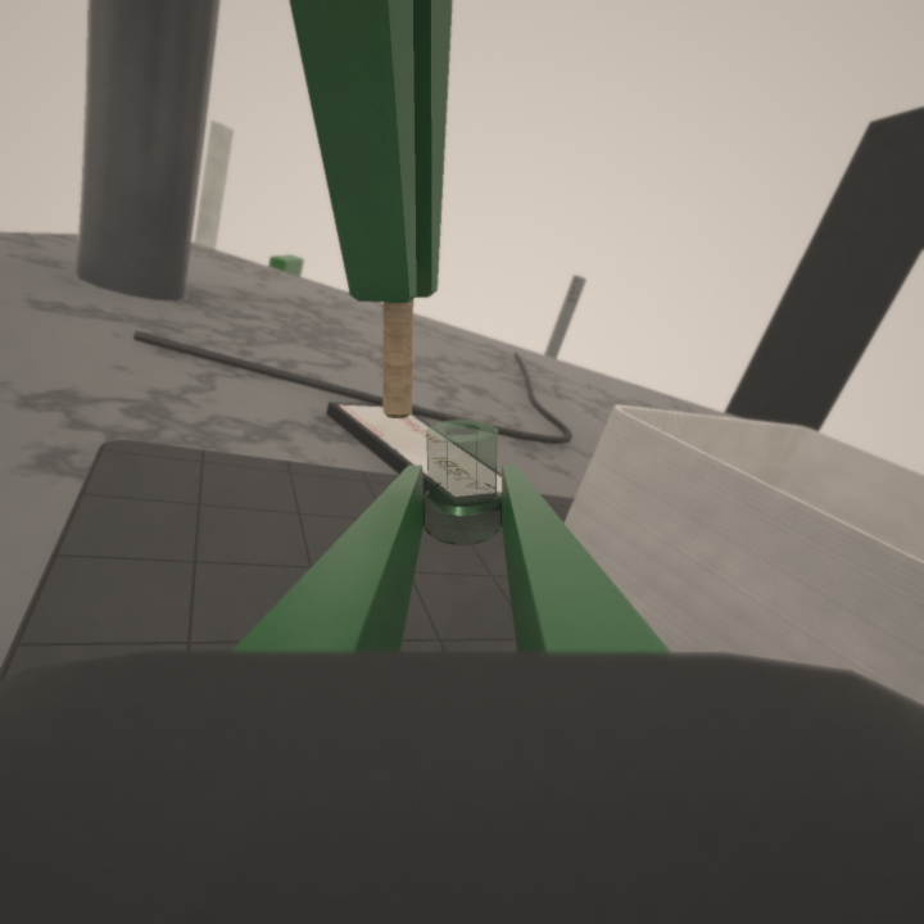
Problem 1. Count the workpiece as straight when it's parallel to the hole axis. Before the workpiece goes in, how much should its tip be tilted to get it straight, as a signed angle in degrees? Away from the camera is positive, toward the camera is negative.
+6.3°
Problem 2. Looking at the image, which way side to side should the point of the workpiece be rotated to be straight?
Right
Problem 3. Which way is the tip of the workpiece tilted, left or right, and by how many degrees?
Left, 3.0 degrees
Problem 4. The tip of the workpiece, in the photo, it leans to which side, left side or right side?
left
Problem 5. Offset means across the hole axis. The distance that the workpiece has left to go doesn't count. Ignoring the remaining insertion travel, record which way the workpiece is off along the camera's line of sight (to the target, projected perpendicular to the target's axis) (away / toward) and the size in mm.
Away, 7.5 mm
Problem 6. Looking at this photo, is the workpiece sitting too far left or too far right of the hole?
It's sitting too far left.
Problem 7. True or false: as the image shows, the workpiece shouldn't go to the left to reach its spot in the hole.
True
